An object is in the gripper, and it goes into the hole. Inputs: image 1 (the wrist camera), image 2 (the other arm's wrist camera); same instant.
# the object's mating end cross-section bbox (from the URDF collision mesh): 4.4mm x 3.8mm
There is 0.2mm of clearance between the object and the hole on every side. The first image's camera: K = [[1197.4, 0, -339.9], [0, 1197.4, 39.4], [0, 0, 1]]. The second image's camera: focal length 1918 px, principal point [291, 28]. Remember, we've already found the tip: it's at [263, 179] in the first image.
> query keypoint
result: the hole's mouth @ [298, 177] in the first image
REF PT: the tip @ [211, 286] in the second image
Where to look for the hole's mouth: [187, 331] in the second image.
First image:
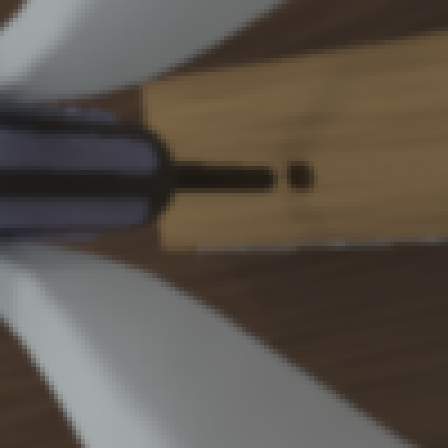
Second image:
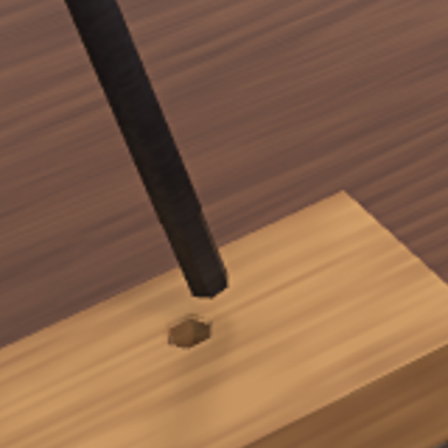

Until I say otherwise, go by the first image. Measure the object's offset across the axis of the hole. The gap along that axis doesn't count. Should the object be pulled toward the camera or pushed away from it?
pulled
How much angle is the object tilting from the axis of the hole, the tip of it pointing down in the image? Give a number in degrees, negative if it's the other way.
0
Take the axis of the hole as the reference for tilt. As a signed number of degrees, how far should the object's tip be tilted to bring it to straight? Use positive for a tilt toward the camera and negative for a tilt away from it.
+8°
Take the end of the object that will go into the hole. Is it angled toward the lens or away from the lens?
Away from the lens
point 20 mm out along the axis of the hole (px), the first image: [231, 175]
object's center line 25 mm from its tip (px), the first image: [198, 177]
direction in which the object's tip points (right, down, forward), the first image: [0.72, 0.09, 0.69]
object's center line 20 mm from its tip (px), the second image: [147, 135]
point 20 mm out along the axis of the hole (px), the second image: [148, 171]
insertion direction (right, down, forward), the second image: [0.16, 0.85, 0.51]
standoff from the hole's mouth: 3.9 mm
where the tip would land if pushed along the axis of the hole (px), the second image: [217, 316]
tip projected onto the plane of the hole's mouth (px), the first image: [276, 179]
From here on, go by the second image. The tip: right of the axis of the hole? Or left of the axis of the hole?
right
